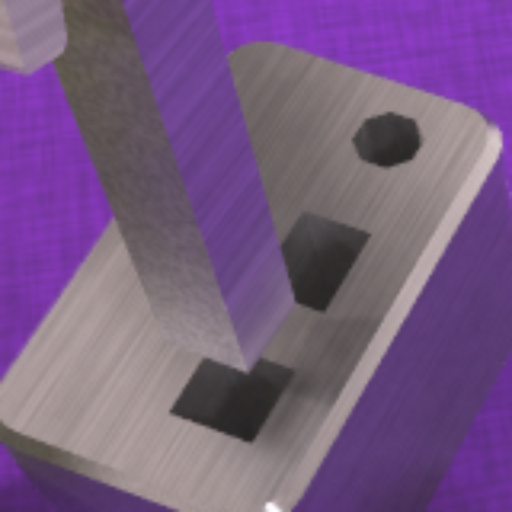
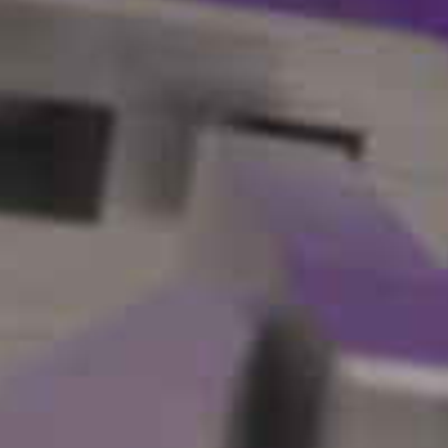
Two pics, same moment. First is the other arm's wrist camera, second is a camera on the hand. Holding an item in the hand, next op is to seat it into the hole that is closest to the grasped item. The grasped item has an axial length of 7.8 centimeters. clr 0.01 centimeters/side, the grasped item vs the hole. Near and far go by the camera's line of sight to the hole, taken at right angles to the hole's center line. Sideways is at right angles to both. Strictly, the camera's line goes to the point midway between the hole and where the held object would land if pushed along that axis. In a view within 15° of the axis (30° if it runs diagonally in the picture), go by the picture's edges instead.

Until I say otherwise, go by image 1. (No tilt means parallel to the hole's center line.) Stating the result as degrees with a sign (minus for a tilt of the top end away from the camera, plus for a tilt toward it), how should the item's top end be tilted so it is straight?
+3°

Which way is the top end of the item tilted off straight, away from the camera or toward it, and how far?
Away from the camera, 3 degrees

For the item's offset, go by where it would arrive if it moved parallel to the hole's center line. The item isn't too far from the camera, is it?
Yes, it is.

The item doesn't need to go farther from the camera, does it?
No, it doesn't.

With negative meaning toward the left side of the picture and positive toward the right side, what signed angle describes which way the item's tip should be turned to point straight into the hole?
+3°

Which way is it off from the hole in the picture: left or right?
Right

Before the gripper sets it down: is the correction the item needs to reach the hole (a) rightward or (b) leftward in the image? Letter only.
b

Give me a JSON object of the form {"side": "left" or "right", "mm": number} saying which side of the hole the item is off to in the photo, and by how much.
{"side": "right", "mm": 3.3}
